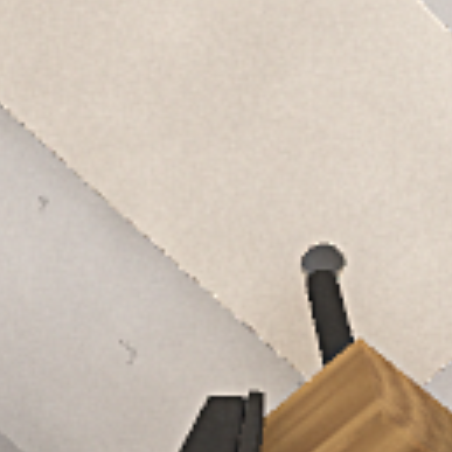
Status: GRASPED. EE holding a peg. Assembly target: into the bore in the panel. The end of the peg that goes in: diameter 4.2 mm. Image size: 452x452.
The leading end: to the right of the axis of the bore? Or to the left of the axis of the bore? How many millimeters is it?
0.6 mm left

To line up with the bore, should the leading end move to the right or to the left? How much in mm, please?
0.6 mm right

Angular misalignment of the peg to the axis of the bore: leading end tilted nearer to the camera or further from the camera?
nearer

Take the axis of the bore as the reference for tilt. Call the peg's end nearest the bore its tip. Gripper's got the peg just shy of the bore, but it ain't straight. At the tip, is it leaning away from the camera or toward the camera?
Toward

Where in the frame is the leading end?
(321, 282)

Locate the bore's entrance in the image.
(323, 264)

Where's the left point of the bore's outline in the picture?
(302, 268)

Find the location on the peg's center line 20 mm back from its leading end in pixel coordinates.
(344, 376)

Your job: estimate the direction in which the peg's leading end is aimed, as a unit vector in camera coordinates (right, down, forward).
[-0.21, -0.49, 0.85]

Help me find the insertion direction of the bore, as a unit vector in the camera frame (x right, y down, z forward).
[-0.16, -0.37, 0.92]

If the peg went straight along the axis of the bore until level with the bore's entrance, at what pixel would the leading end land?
(318, 264)

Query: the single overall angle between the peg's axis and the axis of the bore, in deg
9
